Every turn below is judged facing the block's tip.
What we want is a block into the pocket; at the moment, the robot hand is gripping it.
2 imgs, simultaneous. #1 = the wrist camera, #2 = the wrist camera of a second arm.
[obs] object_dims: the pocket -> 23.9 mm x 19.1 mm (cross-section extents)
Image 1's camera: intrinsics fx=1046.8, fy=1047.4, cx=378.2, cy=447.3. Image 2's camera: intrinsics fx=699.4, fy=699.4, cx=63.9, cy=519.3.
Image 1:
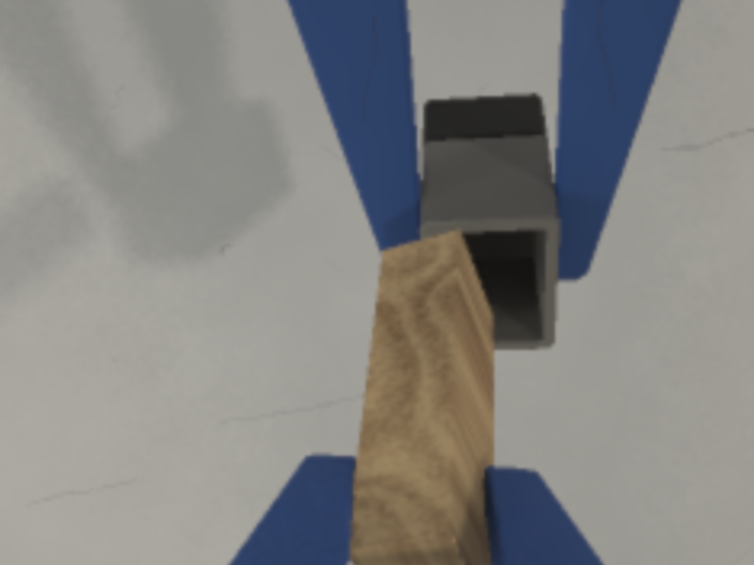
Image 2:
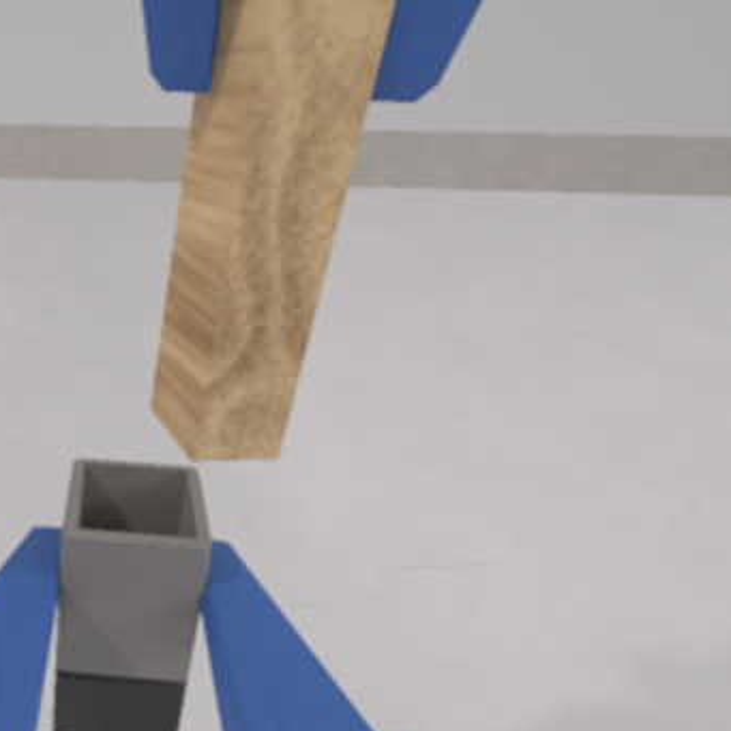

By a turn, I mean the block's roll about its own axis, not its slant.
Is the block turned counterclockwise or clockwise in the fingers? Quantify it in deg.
Clockwise, 24°
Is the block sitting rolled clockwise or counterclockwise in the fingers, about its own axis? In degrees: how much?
Clockwise, 24°
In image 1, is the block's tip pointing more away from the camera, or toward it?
Away
